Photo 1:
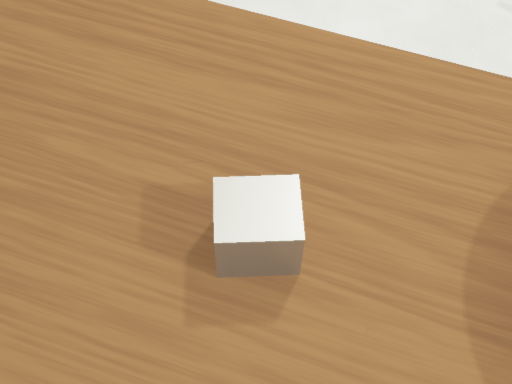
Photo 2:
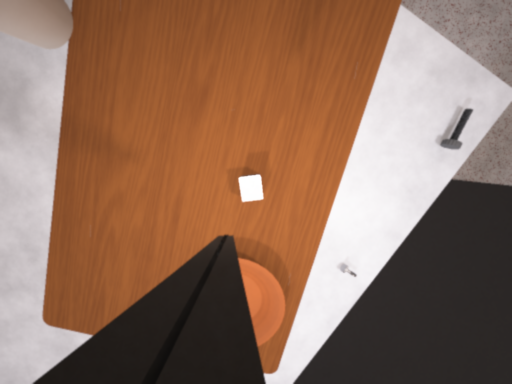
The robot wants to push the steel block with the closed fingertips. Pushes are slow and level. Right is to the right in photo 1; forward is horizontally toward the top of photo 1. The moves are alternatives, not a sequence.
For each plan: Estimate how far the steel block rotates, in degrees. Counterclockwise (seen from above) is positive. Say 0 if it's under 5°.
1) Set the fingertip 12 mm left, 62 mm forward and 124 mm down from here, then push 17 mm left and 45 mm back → 38
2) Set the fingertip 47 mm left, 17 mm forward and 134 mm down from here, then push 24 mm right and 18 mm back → 31
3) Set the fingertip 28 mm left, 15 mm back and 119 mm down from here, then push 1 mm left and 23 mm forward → -25
